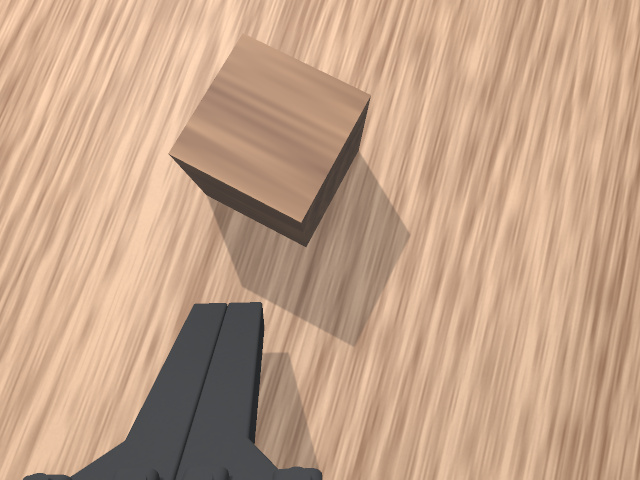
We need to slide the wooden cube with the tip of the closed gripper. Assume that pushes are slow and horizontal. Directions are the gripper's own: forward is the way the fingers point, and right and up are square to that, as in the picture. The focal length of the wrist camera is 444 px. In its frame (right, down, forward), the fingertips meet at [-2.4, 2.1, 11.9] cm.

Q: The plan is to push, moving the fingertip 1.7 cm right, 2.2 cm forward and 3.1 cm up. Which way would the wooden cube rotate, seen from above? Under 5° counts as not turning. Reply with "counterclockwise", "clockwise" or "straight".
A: counterclockwise

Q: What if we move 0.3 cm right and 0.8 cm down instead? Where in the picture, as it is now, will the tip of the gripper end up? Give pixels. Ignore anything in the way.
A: [241, 341]

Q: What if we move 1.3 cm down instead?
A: [234, 354]
